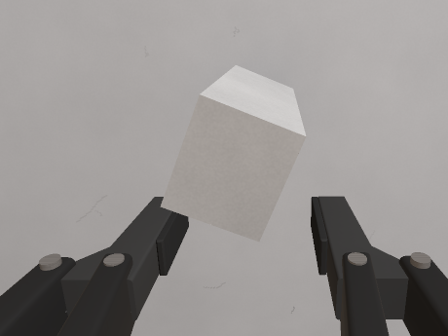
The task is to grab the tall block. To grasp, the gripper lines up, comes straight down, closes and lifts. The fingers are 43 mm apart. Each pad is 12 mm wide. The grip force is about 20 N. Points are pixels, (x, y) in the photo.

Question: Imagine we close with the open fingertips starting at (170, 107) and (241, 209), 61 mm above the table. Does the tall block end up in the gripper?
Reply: No
